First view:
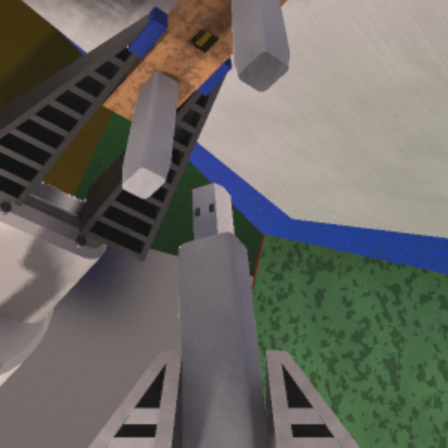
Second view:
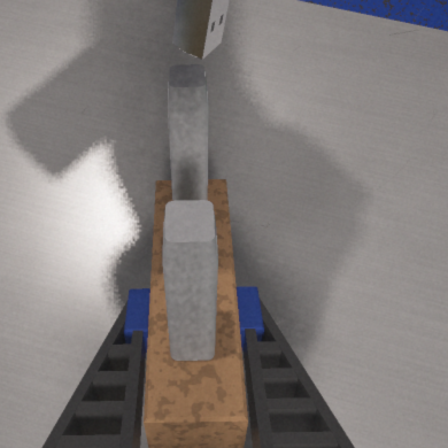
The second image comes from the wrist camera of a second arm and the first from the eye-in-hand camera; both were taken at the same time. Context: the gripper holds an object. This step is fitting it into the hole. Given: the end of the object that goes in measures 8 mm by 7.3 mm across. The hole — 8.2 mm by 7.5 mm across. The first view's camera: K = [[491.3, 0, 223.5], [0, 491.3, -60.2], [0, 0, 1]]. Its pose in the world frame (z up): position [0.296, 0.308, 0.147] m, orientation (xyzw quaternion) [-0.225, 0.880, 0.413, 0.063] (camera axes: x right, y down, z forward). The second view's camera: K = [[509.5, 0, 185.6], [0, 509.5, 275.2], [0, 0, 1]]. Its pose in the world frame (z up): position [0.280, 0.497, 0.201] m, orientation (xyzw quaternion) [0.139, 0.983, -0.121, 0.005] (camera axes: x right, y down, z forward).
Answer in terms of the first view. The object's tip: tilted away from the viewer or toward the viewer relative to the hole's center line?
toward
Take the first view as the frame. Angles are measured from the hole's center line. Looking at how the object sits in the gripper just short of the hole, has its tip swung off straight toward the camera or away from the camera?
Its tip has swung 8° toward the camera.
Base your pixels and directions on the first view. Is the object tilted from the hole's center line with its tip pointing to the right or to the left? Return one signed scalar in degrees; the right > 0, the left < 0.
-5
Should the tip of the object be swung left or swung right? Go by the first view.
It should be swung right.
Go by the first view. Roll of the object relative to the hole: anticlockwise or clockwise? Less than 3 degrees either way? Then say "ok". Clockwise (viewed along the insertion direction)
clockwise
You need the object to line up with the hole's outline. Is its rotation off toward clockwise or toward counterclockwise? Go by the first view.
It's off toward clockwise.
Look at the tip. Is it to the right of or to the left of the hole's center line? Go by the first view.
right
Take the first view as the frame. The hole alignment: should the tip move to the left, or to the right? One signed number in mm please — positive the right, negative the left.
-3
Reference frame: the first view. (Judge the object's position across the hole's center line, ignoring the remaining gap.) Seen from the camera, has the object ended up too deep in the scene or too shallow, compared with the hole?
Too shallow
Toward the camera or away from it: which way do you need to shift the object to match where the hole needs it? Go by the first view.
Away
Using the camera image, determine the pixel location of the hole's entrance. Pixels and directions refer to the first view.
(203, 40)
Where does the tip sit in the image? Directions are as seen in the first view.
(209, 192)
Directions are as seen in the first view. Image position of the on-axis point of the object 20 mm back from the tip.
(215, 289)
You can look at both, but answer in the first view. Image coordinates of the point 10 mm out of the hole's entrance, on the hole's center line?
(202, 59)
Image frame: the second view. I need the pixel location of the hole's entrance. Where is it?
(191, 258)
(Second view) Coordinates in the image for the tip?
(195, 45)
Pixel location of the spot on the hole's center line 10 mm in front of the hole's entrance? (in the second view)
(190, 232)
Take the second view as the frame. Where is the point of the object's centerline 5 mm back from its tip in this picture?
(199, 19)
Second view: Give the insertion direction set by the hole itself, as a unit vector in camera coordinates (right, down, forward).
[0.02, 0.65, 0.76]
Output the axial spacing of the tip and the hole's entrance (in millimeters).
59 mm
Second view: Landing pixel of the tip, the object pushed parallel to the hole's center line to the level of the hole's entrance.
(197, 251)
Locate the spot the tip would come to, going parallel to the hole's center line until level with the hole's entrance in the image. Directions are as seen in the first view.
(212, 38)
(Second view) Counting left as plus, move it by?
2 mm
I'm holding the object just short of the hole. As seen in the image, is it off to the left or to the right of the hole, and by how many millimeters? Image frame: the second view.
To the right, 2 mm
